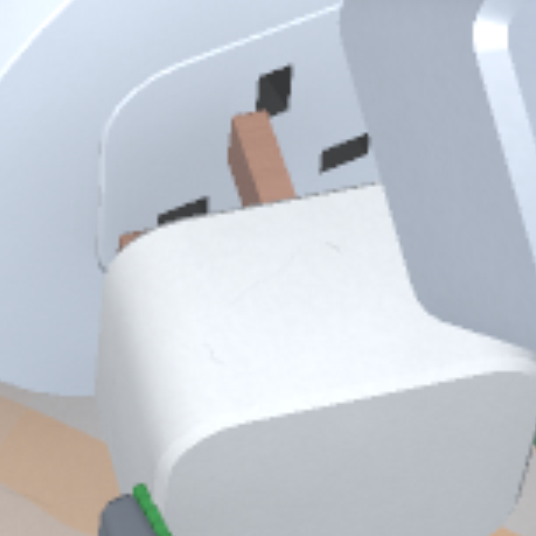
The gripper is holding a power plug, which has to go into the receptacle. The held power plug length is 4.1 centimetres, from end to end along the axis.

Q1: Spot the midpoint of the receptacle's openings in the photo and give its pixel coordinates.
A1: [269, 134]
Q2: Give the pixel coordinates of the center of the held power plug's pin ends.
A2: [240, 171]
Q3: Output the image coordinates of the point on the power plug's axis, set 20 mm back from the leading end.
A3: [289, 318]
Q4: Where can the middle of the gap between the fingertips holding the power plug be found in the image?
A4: [324, 429]
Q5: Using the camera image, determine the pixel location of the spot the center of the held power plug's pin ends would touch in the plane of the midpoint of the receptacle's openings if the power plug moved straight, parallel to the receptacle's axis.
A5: [227, 151]
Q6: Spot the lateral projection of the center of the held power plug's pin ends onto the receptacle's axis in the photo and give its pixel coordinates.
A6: [282, 154]
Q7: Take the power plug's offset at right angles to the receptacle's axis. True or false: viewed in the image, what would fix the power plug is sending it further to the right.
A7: True
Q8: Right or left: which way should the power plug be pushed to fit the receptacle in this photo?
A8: It should be pushed to the right.
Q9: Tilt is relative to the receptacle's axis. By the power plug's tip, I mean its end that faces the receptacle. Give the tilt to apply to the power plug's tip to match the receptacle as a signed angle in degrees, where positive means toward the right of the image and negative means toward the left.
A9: -11°
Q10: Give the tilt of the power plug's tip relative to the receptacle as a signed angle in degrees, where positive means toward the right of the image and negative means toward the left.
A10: +11°
